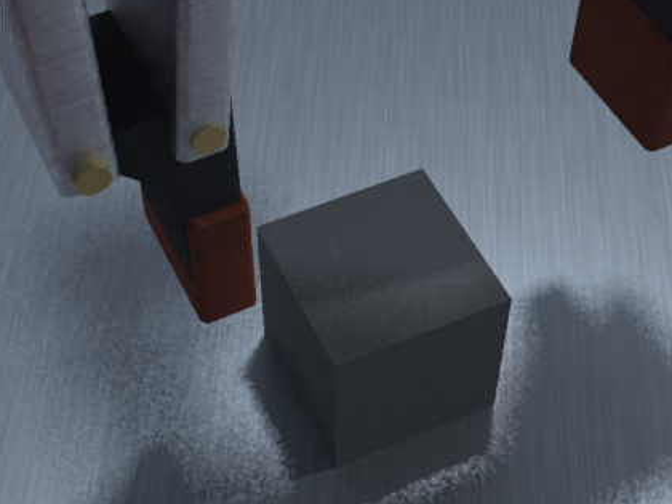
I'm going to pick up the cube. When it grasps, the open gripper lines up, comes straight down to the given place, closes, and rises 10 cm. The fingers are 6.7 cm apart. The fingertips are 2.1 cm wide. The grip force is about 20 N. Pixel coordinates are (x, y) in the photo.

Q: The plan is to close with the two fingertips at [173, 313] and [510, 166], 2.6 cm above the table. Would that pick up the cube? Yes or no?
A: Yes
